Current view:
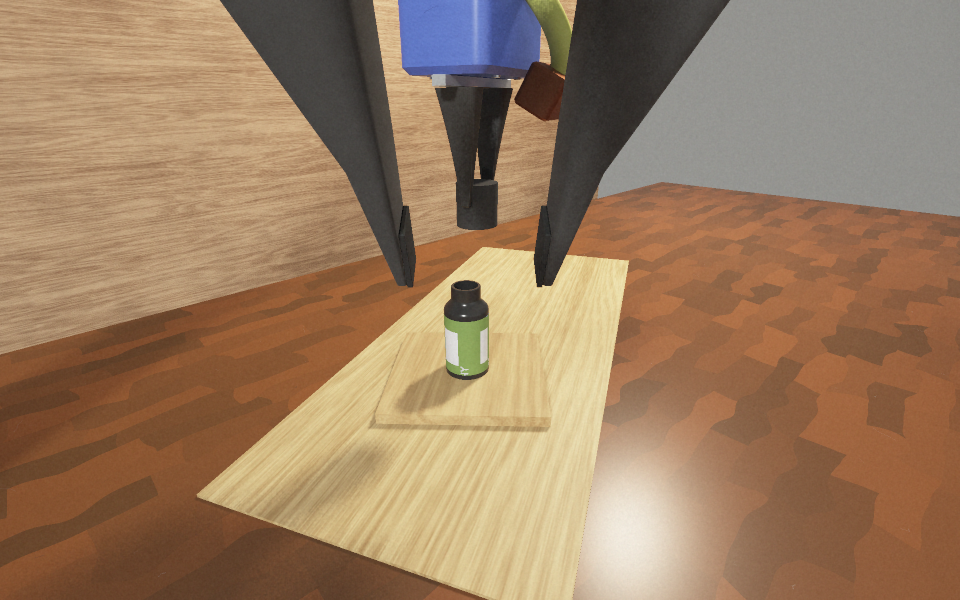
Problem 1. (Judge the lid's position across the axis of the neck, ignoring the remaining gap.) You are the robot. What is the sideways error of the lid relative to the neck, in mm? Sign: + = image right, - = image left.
+8.6 mm
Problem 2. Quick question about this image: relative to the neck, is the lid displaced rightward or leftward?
It's displaced rightward.
